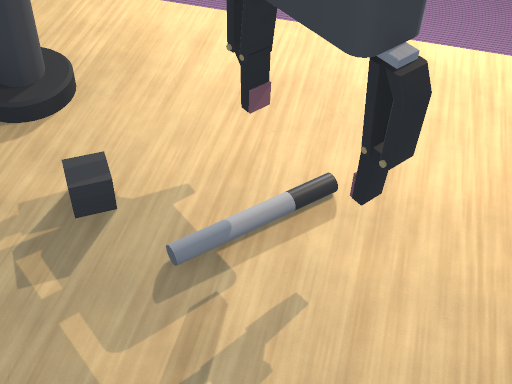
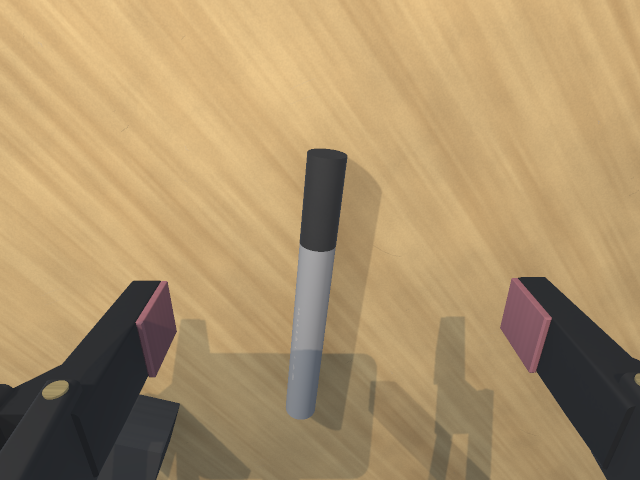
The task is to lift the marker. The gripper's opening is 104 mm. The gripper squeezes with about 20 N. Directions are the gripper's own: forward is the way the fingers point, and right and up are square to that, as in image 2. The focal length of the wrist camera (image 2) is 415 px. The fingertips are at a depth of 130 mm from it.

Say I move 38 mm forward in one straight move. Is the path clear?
Yes.

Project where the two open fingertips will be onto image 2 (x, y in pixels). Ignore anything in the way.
[202, 250] and [464, 248]

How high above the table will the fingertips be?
26 mm
